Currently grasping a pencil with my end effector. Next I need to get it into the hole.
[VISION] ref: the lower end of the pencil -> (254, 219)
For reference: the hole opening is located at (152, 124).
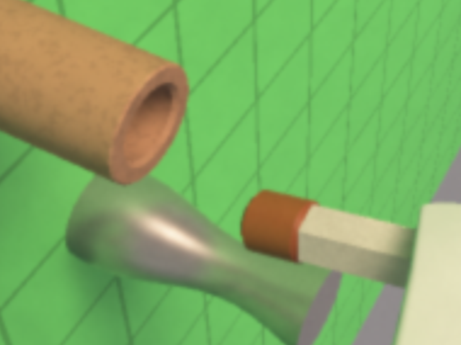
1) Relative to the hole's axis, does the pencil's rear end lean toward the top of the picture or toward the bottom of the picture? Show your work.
Leading end at (254, 219)
20 mm back along its center line: (369, 247)
If it were straight, that would be at (369, 270)
The difference has a component of 20.9 px toward the top of the picture
At about 6.94 px/mm, that's 20.9 / 6.94 = 3.0 mm
Its rear end leans asin(3.0 / 20) = 9° that way, so its leading end points toward the bottom of the picture
Answer: Up

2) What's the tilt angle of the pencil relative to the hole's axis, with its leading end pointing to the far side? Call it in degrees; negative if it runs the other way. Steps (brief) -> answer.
If it were straight, the pencil would be seen about 72° from end-on
It's seen about 61° from end-on
Its rear end leans 72 - 61 = 11° to the near side, so its leading end points to the far side
Answer: 11
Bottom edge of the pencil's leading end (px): (246, 243)
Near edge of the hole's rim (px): (135, 116)
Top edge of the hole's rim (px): (171, 88)

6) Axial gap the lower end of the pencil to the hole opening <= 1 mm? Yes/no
No
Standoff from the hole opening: 21.9 mm
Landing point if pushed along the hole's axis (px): (134, 165)
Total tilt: 14 degrees
